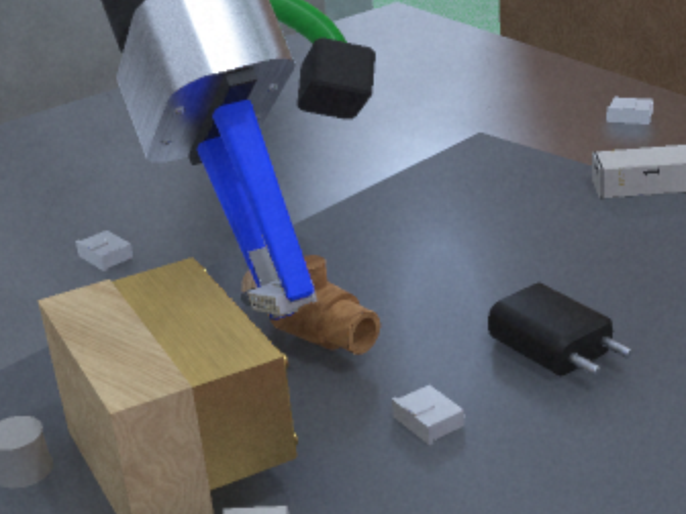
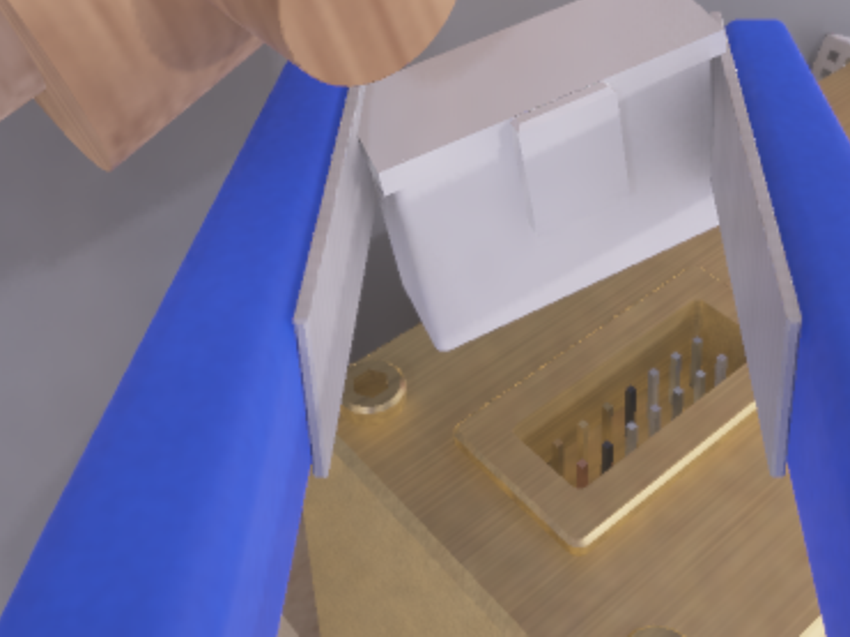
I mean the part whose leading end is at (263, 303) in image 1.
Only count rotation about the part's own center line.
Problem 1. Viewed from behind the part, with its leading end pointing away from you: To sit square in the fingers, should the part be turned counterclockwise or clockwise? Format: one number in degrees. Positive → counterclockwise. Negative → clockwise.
-25
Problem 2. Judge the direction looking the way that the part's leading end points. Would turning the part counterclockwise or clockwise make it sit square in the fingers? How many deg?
Clockwise, 25°
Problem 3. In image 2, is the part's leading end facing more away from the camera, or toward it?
Away
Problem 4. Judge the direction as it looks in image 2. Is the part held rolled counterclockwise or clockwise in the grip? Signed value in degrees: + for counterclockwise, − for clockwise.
25
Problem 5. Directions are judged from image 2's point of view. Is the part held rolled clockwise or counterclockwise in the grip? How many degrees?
Counterclockwise, 25°
